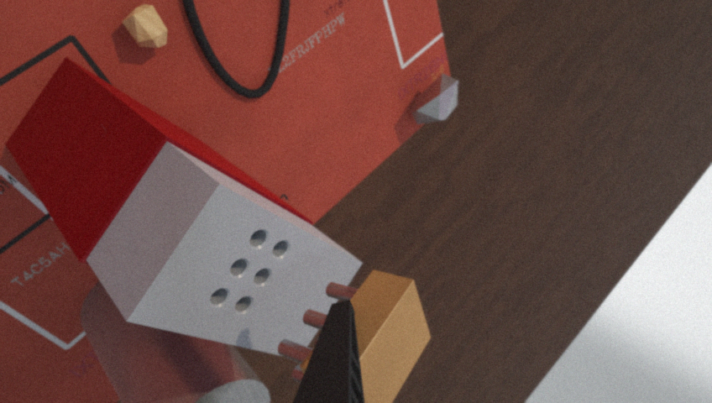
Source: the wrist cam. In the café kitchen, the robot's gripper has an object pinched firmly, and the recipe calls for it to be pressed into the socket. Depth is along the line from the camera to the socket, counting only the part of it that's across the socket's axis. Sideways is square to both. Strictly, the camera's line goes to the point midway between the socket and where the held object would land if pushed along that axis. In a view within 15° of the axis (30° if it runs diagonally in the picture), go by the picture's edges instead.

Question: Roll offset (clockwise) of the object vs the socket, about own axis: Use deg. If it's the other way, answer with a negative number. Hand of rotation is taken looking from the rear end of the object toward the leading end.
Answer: 31

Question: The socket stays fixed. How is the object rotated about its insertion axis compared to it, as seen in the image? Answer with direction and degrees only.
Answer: clockwise 31 degrees

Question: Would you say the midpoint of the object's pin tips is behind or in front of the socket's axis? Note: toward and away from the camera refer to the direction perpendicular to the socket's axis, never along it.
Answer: Behind

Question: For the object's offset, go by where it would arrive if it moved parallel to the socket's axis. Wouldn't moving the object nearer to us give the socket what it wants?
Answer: Yes

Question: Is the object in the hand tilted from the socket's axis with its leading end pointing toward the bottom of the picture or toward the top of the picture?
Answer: Down

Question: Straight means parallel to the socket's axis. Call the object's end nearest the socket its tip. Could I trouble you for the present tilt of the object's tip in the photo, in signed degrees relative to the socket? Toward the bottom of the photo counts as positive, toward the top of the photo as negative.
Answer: +18°

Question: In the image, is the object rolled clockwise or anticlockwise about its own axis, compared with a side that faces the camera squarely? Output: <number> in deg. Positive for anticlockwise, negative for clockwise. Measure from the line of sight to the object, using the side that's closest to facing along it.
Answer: -30

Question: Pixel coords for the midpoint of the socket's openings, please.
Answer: x=251, y=273

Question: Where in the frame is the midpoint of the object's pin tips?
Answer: x=314, y=329

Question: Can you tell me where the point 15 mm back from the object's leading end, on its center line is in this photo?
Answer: x=353, y=343

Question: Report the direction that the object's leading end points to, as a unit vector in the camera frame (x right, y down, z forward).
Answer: [-0.80, -0.12, 0.59]

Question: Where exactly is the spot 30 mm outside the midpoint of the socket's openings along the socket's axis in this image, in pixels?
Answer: x=301, y=320

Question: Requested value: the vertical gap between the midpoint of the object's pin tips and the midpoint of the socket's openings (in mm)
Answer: 35.5

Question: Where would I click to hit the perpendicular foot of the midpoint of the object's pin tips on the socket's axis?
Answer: x=311, y=330

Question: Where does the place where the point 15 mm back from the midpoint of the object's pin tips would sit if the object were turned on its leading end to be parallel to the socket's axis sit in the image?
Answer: x=345, y=359

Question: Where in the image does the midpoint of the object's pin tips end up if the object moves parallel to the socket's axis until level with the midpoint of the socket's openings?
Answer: x=254, y=272

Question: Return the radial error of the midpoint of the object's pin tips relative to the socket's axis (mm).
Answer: 1.1
